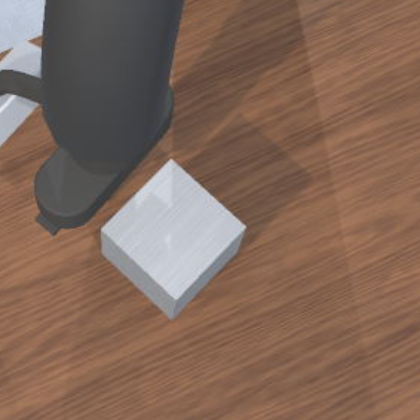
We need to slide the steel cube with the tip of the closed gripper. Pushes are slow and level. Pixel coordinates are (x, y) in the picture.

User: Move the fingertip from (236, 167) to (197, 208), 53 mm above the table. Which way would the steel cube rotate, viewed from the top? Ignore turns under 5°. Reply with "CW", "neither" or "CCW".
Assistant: neither
